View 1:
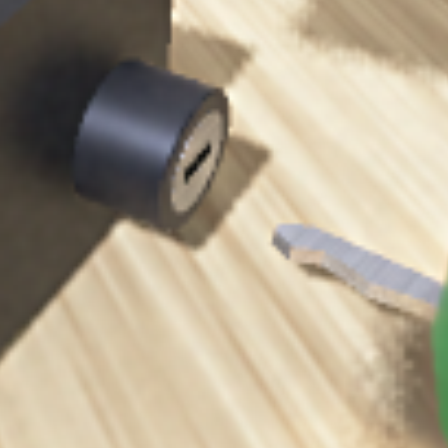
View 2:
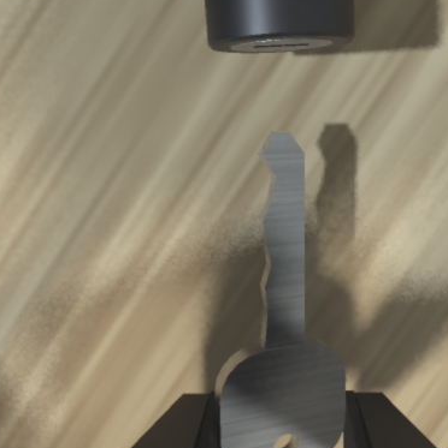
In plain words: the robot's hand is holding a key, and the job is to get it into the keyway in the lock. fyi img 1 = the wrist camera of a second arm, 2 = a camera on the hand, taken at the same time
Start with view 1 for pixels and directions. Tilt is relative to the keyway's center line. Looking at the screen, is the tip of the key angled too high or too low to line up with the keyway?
Too high

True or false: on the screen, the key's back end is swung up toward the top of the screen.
False

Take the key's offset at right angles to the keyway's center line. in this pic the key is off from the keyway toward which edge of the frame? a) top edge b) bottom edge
b

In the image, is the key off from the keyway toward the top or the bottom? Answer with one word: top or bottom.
bottom

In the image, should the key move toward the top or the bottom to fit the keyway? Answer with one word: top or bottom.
top

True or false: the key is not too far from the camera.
False

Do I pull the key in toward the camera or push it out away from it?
Pull it in toward the camera, 4.0 mm.

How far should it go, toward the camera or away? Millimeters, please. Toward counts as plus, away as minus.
+4.0 mm
